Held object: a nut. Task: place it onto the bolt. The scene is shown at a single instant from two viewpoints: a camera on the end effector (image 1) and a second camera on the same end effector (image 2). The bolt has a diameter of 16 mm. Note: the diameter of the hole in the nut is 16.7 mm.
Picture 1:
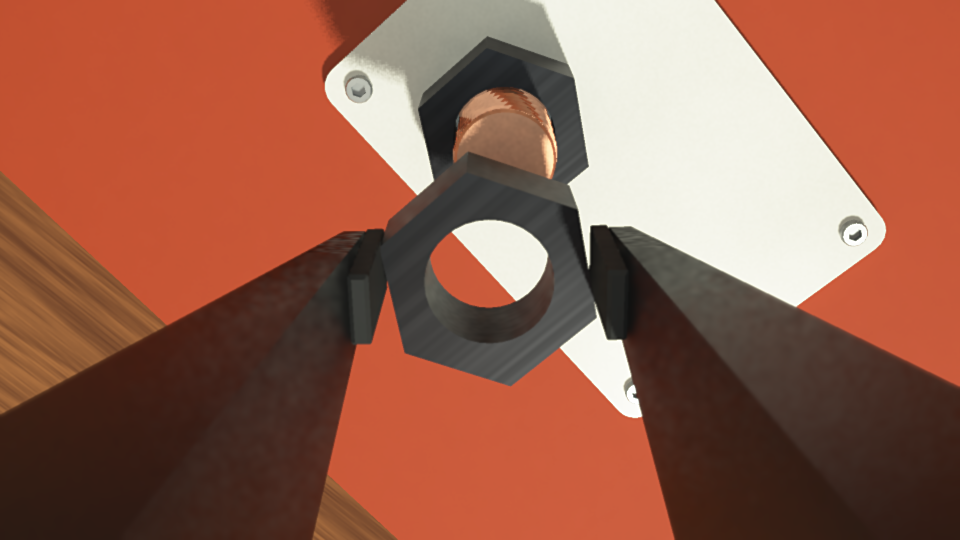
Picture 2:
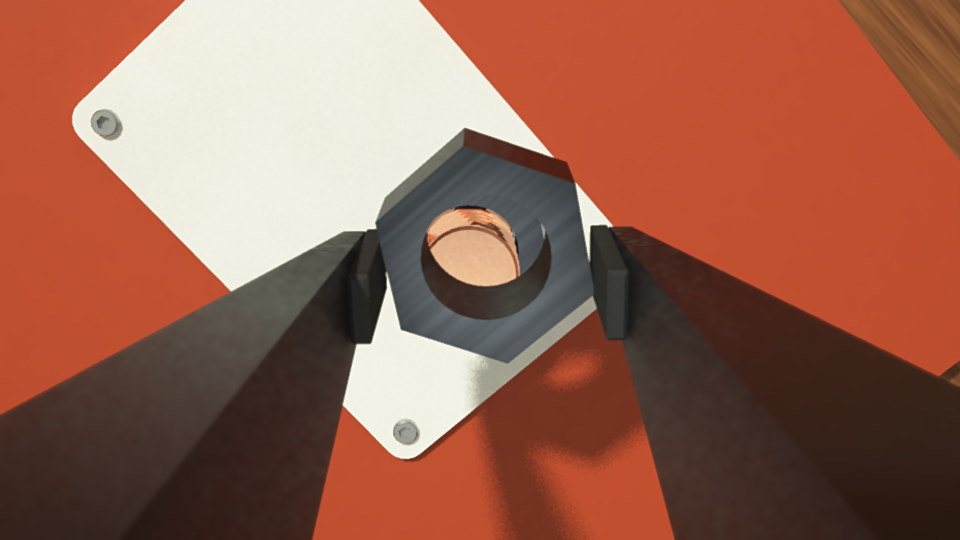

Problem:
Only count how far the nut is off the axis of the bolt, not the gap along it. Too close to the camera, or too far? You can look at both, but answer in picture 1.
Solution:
Too far.
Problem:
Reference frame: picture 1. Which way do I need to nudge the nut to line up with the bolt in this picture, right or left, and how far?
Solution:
Right, 2.5 mm
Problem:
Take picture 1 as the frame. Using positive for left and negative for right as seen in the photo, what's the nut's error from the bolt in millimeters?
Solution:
+2.5 mm
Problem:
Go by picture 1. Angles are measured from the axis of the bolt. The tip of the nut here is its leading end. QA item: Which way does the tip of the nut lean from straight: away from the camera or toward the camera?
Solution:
The tip leans 3° away from the camera.
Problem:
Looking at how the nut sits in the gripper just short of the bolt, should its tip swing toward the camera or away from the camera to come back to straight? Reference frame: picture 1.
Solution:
Its tip should swing 3° toward the camera.
